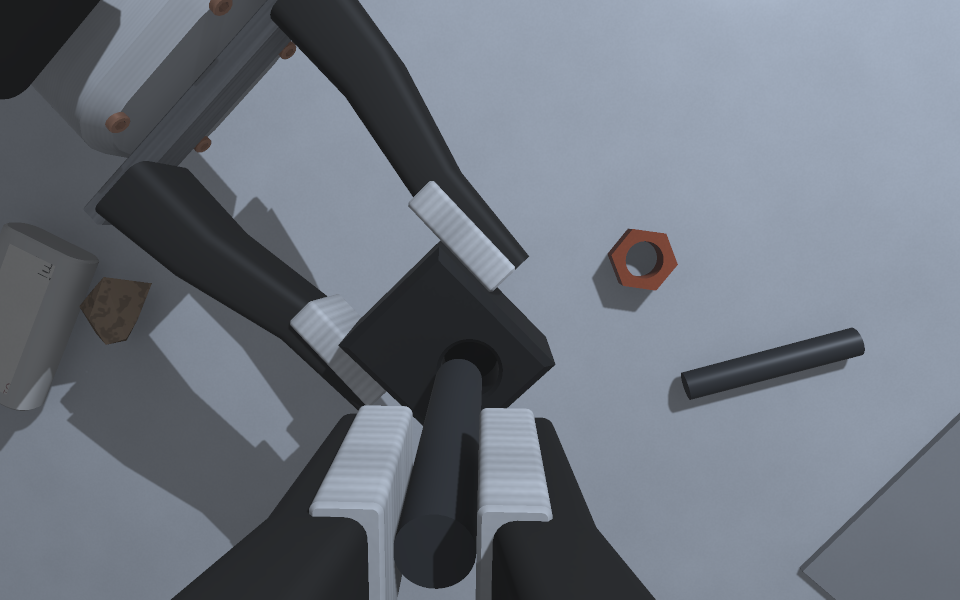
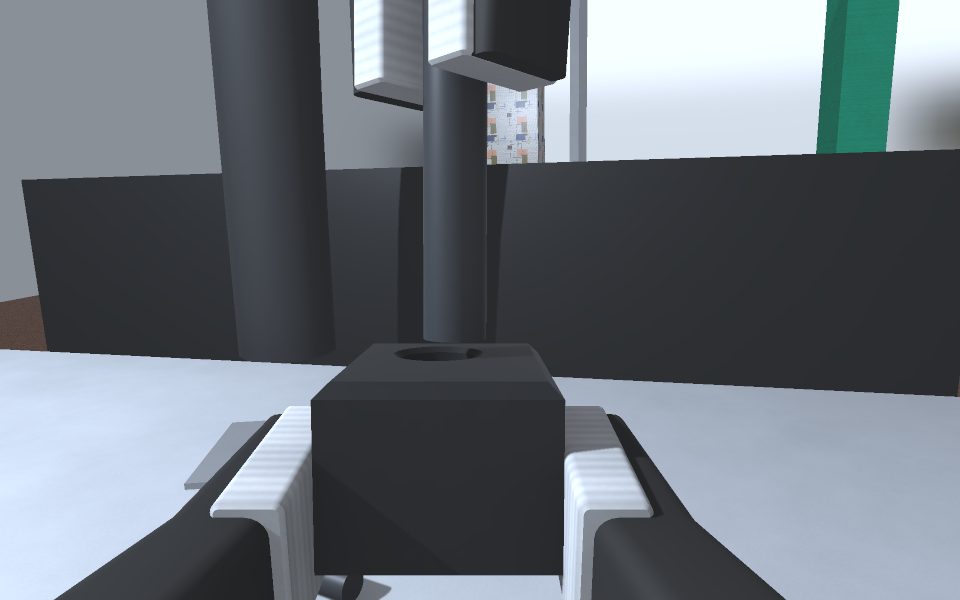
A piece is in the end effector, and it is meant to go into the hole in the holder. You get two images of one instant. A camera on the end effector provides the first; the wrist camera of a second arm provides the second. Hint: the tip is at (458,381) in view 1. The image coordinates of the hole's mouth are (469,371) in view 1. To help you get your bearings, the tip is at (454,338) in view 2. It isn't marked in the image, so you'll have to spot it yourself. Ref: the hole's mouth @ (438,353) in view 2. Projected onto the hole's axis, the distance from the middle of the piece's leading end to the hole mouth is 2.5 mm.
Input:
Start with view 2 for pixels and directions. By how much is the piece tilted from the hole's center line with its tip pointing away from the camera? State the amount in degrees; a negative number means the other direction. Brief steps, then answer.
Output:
Tip at (454,338)
30 mm back along its center line: (455,143)
If it were straight, that would be at (454,143)
The difference has a component of 0.1 px toward the camera
At about 1.15 px/mm, that's 0.1 / 1.15 = 0.1 mm
Its back end leans asin(0.1 / 30) = 0° that way
So: 0

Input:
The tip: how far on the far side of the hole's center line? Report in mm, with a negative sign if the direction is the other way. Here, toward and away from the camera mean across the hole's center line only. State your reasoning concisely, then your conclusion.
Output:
View 2: tip at (454,338), hole at (438,353)
View 1: tip at (458,381), hole at (469,371)
Let g be the gap along the axis, d the offset away from view 2's camera, and s the offset to the right in view 2
s ≈ 2.5 mm
In view 2 it looks 2.3 mm out along the axis: 0.99 g + 0.16 d = 2.3
In view 1 it looks -2.1 mm across the axis (right is positive): 0.78 d - 0.62 s = -2.1
Solving: g = 2.4 mm, d = -0.7 mm
So: -0.7

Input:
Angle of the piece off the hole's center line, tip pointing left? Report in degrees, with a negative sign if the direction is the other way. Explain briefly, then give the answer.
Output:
Tip at (454,338)
30 mm back along its center line: (455,143)
If it were straight, that would be at (454,143)
The difference has a component of 0.9 px right
At about 6.54 px/mm, that's 0.9 / 6.54 = 0.1 mm
Its back end leans asin(0.1 / 30) = 0° that way
So: 0
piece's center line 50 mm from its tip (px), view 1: (440,511)
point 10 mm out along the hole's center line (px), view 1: (468,387)
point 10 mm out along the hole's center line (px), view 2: (438,290)
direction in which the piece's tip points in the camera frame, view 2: [0.00, 1.00, 0.08]
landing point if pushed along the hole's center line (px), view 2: (454,353)
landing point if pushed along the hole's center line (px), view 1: (459,377)

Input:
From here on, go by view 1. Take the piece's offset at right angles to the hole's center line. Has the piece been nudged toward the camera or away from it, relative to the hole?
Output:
Away from it

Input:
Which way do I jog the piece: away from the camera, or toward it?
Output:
toward
